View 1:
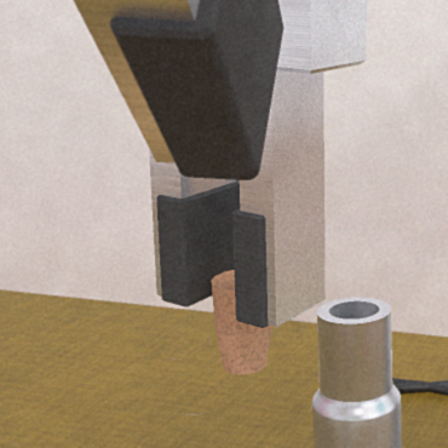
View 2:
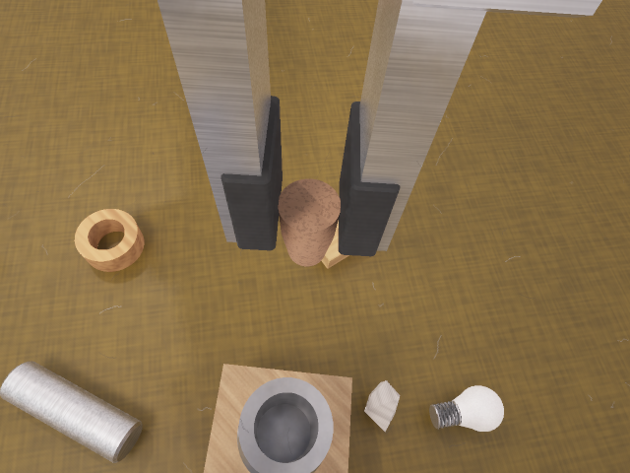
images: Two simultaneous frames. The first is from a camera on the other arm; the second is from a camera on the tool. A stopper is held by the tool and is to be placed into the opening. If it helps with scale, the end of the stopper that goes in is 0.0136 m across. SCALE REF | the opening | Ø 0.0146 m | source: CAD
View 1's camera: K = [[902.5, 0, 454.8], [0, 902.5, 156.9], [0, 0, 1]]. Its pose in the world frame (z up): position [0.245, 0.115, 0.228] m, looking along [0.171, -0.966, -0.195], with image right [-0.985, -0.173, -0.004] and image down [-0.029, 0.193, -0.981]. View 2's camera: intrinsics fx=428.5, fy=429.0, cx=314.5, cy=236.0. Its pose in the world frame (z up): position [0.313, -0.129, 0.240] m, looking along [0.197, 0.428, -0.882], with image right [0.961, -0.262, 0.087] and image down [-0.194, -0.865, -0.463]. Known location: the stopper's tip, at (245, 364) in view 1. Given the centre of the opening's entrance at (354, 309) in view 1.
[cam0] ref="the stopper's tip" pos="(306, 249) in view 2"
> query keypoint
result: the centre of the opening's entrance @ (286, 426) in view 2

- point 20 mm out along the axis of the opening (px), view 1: (352, 243)
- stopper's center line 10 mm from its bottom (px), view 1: (243, 327)
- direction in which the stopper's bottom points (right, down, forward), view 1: [-0.03, 0.97, 0.23]
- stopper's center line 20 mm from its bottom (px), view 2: (309, 209)
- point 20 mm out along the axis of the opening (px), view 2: (289, 418)
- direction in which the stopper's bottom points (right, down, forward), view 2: [-0.04, 0.48, 0.87]
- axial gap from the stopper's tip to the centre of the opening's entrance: 0.4 mm
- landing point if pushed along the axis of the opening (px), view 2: (306, 249)
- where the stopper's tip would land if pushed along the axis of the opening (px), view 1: (245, 366)
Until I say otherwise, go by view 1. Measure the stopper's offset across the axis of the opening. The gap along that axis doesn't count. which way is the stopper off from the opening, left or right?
left
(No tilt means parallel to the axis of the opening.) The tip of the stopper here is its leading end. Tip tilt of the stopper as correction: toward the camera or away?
As correction, the tip should be tilted 2° toward the camera.
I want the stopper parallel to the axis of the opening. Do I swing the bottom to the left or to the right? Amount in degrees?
right, 1°
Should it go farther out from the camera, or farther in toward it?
Farther out from the camera, 33.7 mm.
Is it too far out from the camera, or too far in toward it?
Too far in toward the camera, 33.7 mm.
